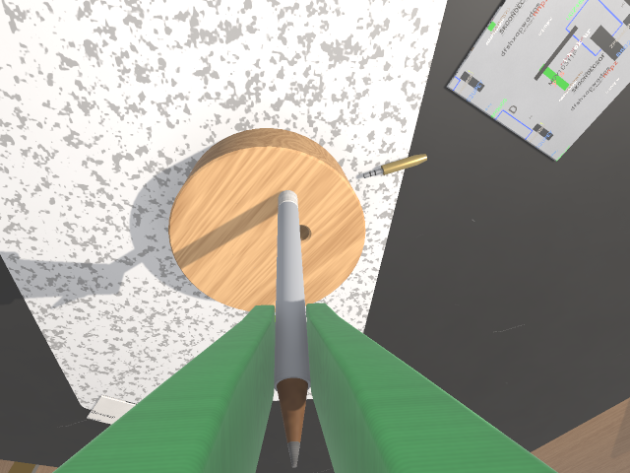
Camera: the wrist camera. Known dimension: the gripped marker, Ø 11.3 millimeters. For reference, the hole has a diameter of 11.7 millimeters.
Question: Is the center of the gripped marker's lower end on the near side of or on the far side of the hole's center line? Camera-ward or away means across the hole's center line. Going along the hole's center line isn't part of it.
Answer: near side
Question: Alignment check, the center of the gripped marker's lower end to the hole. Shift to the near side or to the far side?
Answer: far side
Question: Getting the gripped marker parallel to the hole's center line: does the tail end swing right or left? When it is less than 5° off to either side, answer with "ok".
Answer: ok
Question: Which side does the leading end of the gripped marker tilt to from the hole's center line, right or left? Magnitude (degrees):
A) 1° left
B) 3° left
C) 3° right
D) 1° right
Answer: C
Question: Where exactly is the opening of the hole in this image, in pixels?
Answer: [300, 234]
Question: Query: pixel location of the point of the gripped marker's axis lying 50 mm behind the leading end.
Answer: [289, 253]
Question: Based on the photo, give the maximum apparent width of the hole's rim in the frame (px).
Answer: 18 px
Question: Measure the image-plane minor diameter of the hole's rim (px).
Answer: 16 px
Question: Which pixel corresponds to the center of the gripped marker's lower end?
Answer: [287, 197]
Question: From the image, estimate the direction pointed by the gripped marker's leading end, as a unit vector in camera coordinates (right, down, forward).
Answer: [-0.06, -0.62, 0.79]
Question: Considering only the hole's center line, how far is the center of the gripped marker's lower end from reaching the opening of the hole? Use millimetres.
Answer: 1 mm
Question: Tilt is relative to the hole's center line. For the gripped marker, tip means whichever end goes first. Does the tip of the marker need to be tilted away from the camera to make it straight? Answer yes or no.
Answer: yes
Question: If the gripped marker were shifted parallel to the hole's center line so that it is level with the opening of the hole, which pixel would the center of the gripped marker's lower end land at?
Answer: [287, 197]
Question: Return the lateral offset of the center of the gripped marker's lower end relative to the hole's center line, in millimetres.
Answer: 27 mm
